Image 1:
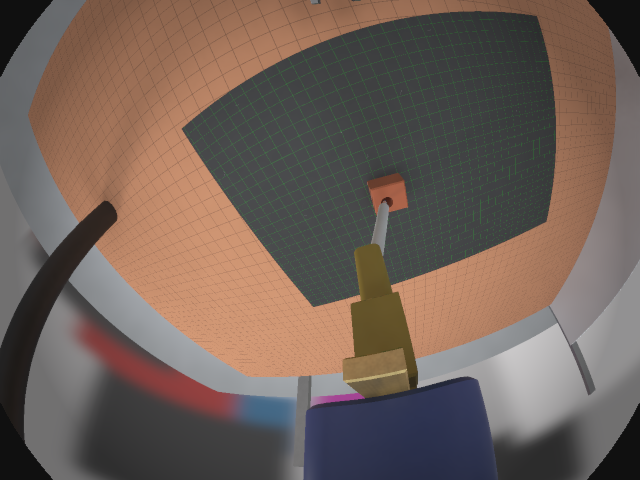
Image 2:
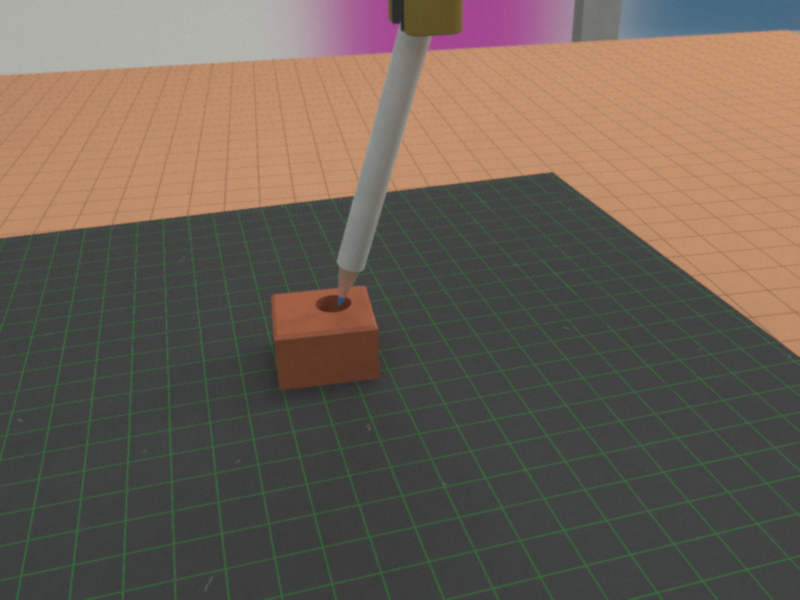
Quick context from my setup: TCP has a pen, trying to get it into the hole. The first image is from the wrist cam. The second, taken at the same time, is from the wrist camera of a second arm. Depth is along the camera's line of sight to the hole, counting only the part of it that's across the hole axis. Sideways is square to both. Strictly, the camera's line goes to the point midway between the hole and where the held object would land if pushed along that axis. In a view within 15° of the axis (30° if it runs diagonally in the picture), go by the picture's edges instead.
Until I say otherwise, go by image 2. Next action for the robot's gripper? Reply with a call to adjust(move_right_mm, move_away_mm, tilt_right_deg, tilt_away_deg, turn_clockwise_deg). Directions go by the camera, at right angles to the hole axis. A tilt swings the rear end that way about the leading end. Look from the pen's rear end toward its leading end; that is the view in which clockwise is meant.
adjust(-2.2, 4.4, -16, 8, 0)
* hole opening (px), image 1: (387, 202)
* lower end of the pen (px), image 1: (384, 200)
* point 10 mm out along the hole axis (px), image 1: (389, 207)
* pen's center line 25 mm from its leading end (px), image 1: (383, 210)
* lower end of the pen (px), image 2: (339, 305)
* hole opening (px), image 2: (333, 303)
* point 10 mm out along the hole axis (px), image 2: (331, 279)
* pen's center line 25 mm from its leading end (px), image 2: (354, 249)
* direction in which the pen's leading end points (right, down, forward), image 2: [-0.26, 0.79, 0.56]
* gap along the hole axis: 1.5 mm
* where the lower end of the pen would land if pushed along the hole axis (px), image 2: (339, 308)
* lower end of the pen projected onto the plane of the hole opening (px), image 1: (384, 199)

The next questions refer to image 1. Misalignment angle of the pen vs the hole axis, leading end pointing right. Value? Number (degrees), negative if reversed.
13
